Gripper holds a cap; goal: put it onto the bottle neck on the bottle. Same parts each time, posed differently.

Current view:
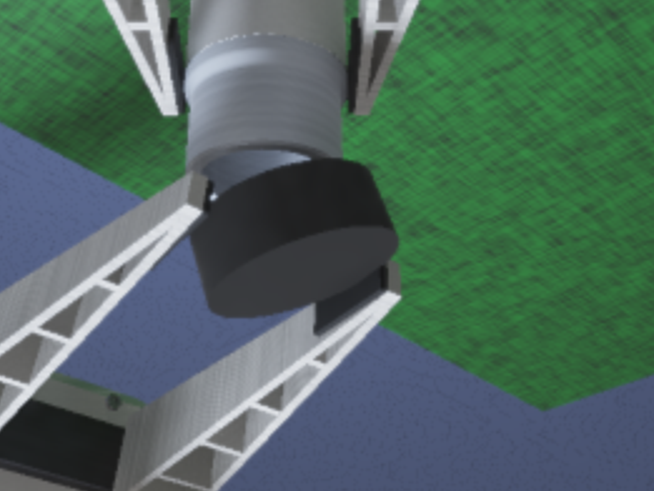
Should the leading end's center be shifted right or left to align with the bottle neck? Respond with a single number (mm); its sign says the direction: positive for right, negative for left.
-4
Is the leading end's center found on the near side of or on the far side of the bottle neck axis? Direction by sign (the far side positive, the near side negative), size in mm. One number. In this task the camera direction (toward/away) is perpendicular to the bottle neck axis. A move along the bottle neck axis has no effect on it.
-7
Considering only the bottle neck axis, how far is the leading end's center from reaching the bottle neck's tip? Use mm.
9 mm

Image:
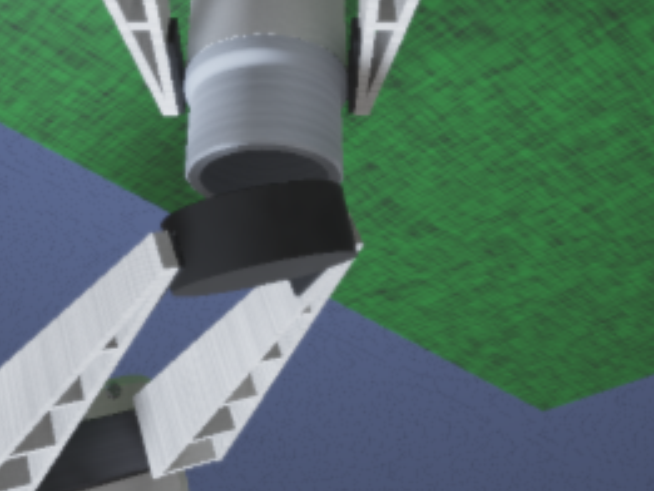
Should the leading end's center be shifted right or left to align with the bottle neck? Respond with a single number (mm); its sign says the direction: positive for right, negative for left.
2
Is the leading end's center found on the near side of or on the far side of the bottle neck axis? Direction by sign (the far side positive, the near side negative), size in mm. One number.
0
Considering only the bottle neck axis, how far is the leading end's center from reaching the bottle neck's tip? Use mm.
6 mm

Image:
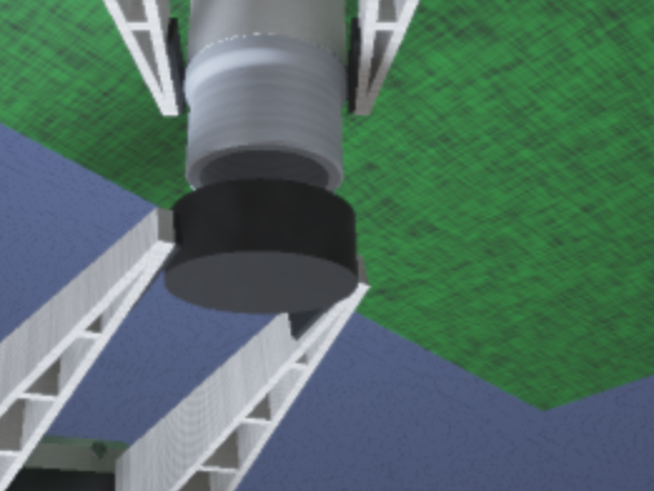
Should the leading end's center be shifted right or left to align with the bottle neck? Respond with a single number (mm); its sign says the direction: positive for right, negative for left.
0
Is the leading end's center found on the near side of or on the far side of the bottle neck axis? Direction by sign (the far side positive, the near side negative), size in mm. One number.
0
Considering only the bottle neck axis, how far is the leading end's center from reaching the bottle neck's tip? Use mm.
9 mm

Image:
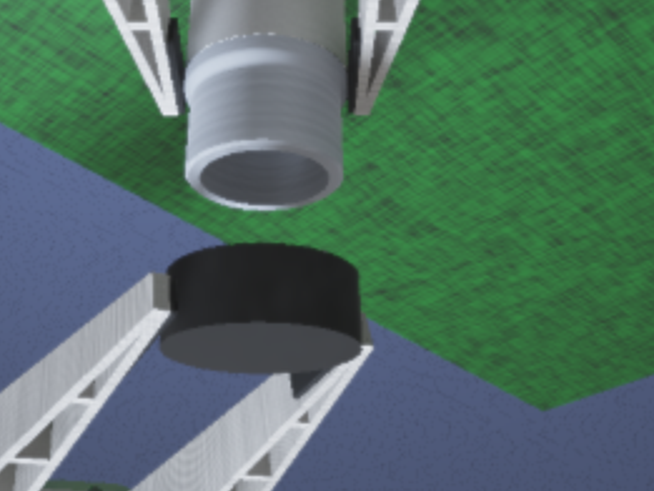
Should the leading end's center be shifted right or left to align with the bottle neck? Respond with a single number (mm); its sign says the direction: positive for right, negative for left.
0
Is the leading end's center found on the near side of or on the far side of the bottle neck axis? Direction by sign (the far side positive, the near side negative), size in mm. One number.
0
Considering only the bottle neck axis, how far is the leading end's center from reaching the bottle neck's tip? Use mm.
21 mm

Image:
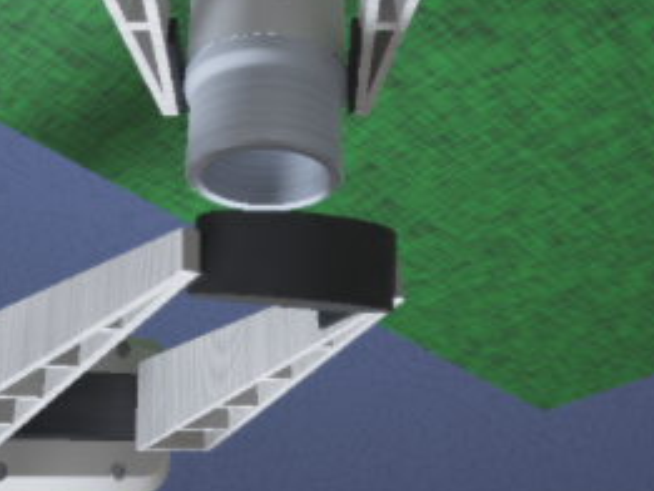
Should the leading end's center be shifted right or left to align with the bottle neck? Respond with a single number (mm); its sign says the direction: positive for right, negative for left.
-6
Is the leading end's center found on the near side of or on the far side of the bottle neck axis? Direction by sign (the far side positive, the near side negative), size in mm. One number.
-11
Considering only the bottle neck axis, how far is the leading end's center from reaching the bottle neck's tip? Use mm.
15 mm

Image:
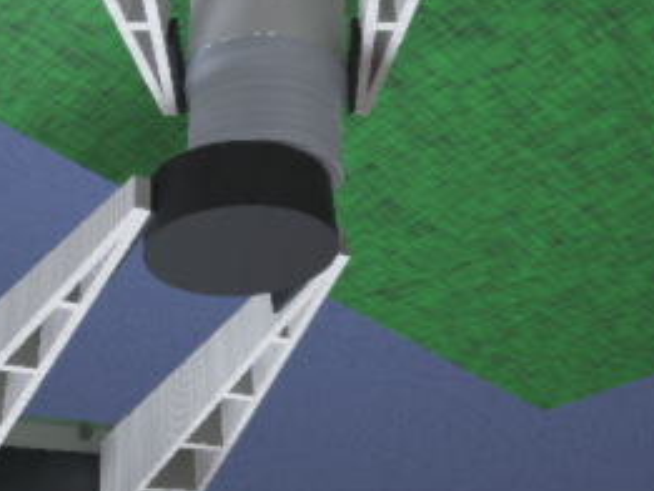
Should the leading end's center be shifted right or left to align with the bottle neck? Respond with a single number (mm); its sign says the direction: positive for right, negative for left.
5
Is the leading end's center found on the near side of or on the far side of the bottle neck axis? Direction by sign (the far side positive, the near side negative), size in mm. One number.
-3
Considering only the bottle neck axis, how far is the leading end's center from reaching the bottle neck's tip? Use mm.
4 mm

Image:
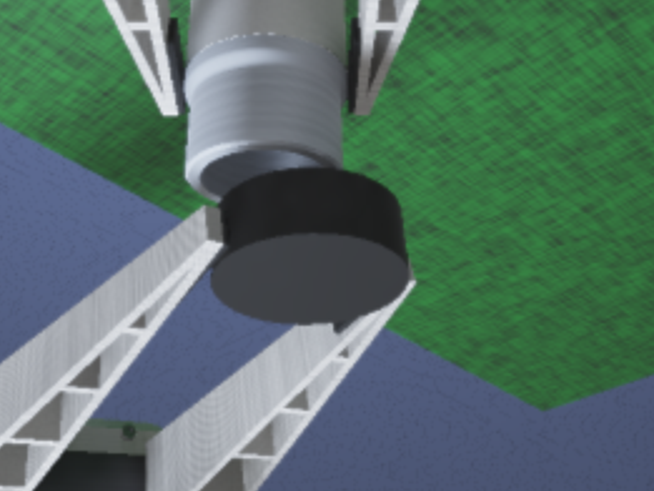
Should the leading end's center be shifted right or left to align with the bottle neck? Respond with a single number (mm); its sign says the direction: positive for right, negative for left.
-9
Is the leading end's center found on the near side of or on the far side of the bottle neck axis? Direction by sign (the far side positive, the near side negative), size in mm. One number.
-2
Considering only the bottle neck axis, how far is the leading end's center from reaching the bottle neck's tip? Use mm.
9 mm

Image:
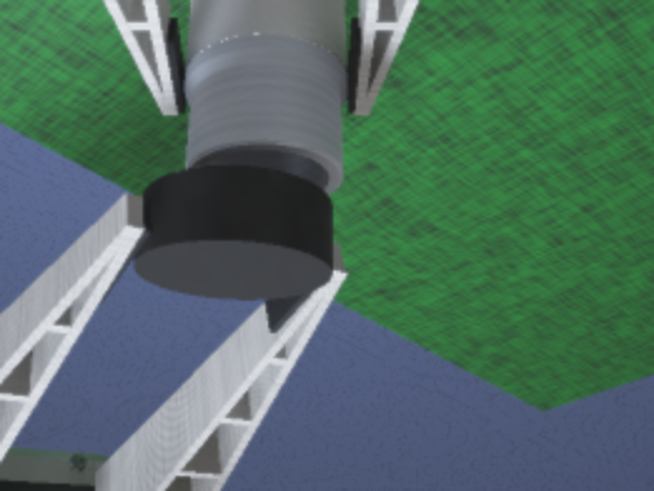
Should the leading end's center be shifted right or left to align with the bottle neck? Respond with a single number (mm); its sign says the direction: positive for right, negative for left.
5
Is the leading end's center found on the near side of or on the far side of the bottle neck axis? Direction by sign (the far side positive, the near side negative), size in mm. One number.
-5
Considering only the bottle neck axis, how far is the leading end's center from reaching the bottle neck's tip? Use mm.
8 mm
